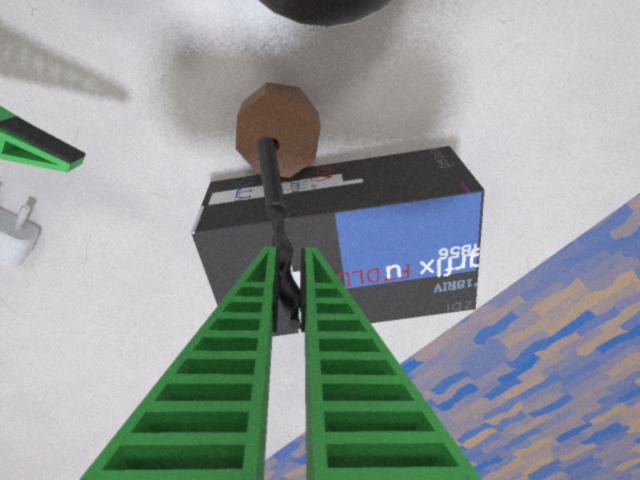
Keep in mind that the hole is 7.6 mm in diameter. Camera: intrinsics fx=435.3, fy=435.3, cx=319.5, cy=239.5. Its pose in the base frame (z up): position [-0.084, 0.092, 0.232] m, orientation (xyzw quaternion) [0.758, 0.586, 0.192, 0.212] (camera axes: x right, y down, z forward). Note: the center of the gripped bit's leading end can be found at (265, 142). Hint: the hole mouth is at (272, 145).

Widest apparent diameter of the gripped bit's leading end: 14 px
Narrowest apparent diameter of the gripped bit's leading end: 11 px
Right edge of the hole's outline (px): (279, 146)
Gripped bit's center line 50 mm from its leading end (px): (279, 230)
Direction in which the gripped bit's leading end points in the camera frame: [-0.18, -0.77, 0.61]
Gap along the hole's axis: 0.0263 m
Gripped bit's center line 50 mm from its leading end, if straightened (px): (256, 196)
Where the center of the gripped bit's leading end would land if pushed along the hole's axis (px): (268, 123)
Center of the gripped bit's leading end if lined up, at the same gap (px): (269, 166)
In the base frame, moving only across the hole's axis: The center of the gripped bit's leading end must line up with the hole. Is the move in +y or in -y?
-y
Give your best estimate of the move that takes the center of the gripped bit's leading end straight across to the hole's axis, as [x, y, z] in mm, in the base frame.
[11.1, -1.7, 0.0]
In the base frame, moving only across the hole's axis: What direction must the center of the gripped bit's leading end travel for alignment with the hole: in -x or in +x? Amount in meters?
+x, 0.0111 m
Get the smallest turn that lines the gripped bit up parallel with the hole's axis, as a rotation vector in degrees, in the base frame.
[4, -20, 0]
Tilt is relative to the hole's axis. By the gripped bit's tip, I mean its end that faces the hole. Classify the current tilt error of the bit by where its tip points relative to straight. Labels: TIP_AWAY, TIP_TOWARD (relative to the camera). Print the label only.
TIP_TOWARD
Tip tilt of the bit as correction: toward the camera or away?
As correction, the tip should be tilted 16° away from the camera.
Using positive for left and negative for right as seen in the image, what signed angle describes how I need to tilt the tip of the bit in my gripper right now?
-12°
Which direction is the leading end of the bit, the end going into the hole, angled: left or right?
left
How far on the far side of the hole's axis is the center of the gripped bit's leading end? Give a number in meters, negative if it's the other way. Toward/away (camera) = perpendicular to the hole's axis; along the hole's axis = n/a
-0.0107
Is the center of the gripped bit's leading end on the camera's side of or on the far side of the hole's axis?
Camera's side
